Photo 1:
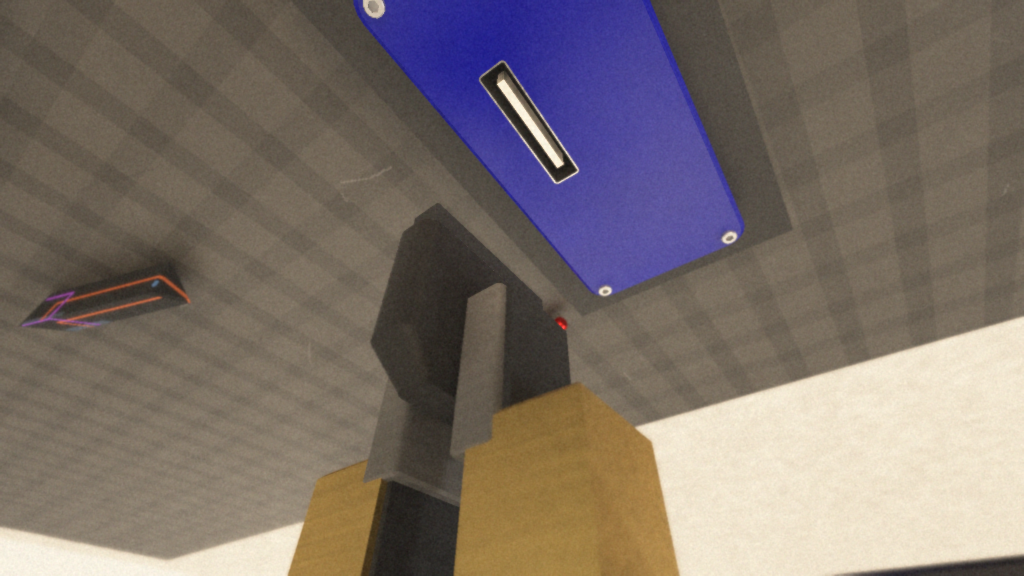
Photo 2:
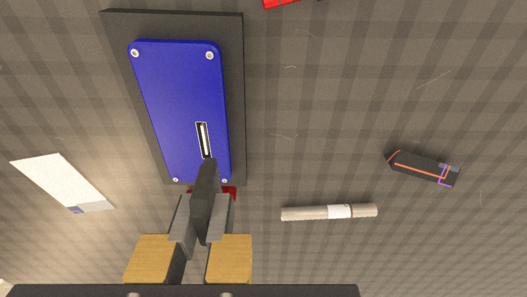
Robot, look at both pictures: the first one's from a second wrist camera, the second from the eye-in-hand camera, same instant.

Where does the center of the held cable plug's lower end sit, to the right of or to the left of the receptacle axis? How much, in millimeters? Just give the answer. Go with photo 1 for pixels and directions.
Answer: left, 10.2 mm
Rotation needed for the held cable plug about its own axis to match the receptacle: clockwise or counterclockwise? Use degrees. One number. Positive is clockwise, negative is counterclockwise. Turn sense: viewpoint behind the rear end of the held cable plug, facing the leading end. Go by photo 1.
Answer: 2
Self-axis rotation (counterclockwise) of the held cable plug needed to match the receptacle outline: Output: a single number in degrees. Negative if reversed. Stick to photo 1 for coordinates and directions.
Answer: -2
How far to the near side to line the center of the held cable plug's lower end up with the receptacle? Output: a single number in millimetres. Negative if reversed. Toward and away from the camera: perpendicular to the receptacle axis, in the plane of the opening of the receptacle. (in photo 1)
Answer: 11.1
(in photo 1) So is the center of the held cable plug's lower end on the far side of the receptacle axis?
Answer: yes
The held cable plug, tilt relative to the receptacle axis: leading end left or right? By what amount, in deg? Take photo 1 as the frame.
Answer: 0 degrees
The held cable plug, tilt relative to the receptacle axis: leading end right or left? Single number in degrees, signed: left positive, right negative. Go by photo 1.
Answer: 0
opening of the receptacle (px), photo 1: (532, 128)
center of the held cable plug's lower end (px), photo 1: (484, 262)
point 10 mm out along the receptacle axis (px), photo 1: (533, 148)
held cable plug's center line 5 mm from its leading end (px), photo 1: (482, 279)
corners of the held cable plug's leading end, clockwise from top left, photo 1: (414, 218), (438, 201), (543, 300), (520, 311)
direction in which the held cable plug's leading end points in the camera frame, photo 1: [0.02, -0.72, 0.69]
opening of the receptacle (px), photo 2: (204, 141)
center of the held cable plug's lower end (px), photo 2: (214, 178)
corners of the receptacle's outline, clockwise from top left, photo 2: (195, 122), (205, 122), (211, 158), (202, 158)
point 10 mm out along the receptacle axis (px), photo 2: (201, 150)
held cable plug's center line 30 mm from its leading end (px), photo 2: (205, 221)
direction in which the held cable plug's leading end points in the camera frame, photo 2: [0.00, -0.65, 0.76]
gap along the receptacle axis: 39.1 mm
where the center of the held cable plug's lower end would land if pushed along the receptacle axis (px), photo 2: (223, 139)
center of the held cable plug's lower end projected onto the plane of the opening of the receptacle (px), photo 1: (492, 165)
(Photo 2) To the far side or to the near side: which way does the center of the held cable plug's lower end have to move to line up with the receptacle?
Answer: far side
